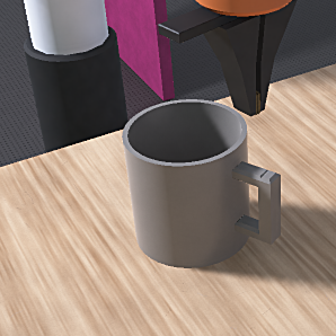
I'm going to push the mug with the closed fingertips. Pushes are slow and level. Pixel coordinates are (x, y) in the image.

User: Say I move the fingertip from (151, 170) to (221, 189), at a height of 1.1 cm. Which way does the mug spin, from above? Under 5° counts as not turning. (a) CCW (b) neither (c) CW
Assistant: c

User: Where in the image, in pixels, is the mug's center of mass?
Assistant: (197, 192)

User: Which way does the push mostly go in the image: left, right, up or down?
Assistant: right
